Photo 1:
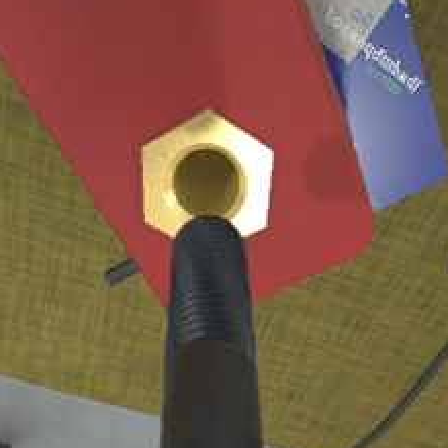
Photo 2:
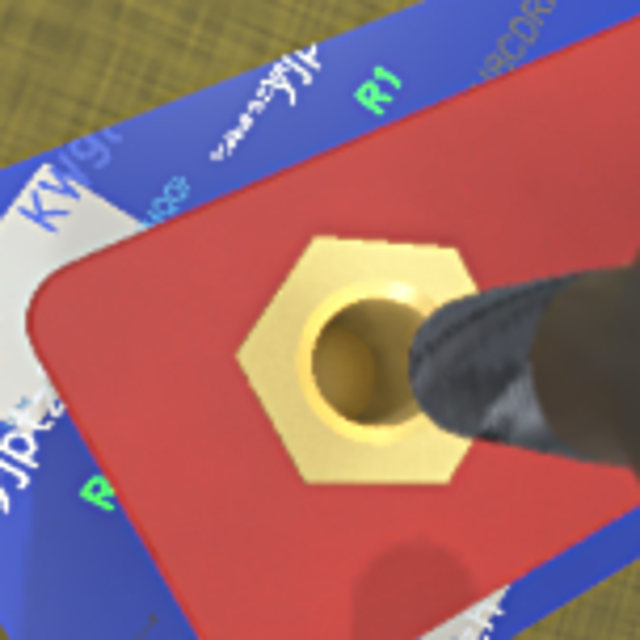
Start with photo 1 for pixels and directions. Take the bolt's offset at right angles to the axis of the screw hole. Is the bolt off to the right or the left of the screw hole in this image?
The right
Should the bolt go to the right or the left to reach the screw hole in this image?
The left
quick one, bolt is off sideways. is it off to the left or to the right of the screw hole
to the right
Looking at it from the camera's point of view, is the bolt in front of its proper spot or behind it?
front
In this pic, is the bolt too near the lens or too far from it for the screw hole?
Too near
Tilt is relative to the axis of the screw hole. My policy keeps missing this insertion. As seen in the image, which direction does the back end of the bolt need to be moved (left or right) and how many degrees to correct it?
Left, 2 degrees
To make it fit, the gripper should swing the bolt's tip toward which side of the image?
Right
